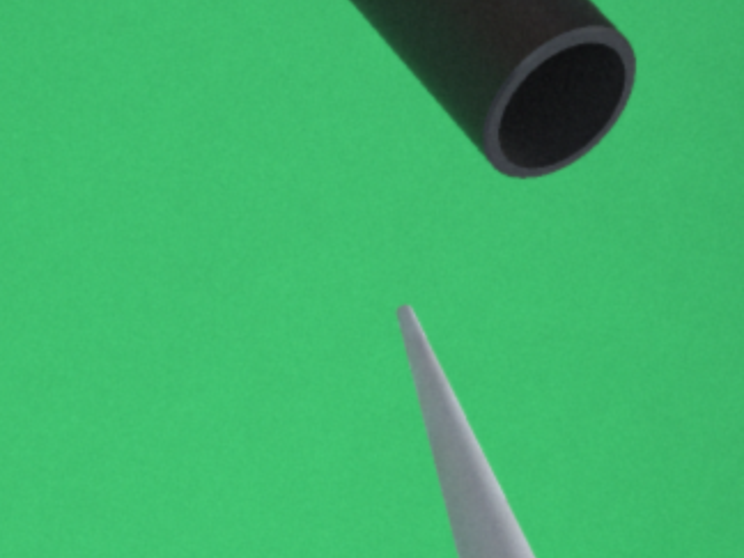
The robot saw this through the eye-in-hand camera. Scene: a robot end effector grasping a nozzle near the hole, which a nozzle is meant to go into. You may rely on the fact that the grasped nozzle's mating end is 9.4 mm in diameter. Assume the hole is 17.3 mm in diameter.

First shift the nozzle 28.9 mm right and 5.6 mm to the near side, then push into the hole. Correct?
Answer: No. Tilt the nozzle's tail end 11° right and 16° to the far side, pivoting on its leading end. Then make that move, and slide it straight in.
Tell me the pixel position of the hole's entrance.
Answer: (562, 107)
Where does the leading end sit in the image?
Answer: (404, 311)
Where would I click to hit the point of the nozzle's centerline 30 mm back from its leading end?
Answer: (471, 494)
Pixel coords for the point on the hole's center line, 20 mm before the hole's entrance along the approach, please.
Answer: (666, 222)
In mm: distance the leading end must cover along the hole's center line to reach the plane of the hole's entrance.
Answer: 3.0 mm
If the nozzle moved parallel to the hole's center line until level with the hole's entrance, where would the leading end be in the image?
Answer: (390, 293)
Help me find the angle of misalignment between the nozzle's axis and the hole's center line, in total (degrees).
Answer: 20°
